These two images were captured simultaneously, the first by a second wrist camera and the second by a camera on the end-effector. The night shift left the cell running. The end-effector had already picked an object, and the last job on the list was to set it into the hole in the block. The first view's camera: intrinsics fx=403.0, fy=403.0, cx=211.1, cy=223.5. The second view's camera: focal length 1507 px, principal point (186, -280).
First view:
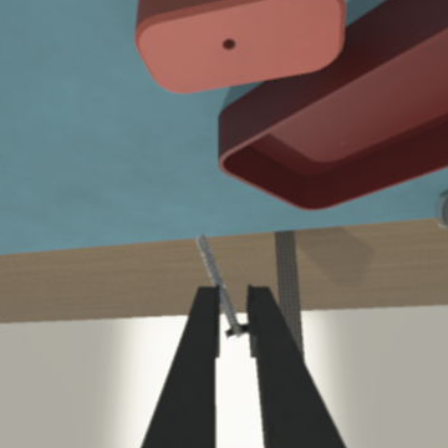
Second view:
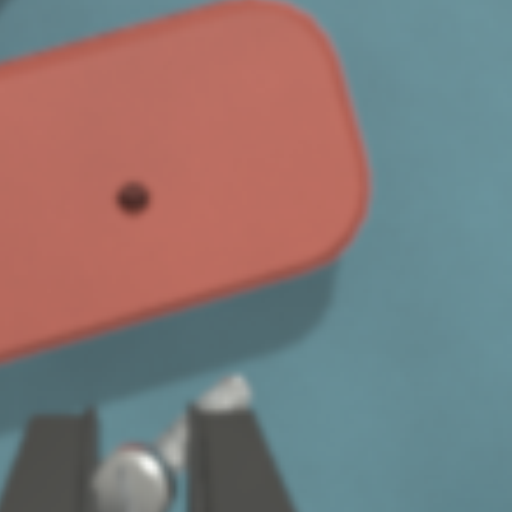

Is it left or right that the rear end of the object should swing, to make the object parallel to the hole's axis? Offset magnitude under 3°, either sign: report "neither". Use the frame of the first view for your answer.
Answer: Left

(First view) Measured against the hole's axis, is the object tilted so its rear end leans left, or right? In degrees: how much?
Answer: Right, 20.2°

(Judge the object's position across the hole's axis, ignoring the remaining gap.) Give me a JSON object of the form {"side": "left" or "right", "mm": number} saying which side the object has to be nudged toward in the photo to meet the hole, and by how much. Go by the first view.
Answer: {"side": "right", "mm": 8.5}

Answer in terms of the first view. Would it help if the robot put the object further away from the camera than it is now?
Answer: Yes

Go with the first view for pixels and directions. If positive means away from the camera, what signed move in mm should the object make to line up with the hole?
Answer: +6.4 mm
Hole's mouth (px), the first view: (229, 44)
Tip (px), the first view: (200, 237)
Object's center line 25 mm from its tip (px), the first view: (236, 331)
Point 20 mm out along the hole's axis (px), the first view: (230, 92)
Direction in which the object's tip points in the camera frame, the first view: [-0.34, -0.87, 0.36]
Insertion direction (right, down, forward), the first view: [0.00, -0.93, 0.38]
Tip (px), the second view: (234, 393)
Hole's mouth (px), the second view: (133, 199)
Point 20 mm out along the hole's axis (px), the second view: (133, 223)
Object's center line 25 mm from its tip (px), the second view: (133, 489)
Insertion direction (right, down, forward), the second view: [-0.03, 0.17, 0.99]
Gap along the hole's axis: 71.5 mm
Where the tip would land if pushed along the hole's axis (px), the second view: (199, 246)
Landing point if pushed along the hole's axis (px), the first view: (203, 29)
